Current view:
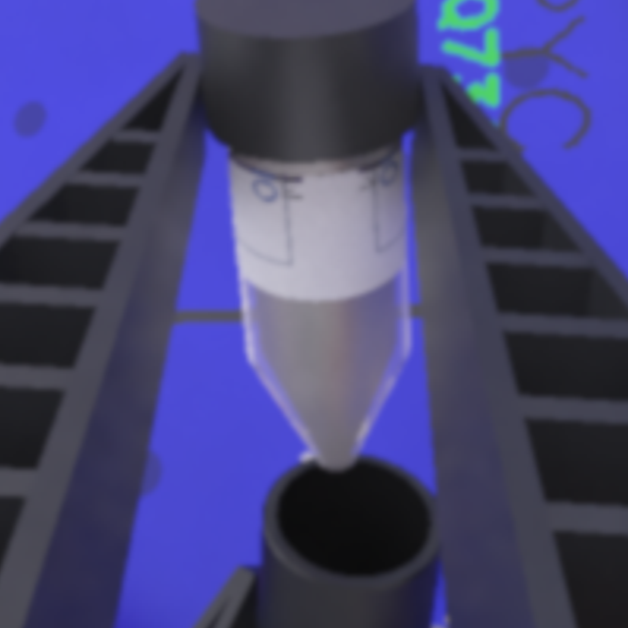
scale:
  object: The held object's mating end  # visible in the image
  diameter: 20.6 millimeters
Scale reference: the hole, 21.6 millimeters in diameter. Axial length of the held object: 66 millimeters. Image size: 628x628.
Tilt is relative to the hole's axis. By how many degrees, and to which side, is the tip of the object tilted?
6° to the right
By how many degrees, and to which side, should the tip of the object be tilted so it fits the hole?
6° to the left
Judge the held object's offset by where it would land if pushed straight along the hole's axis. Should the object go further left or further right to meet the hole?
right
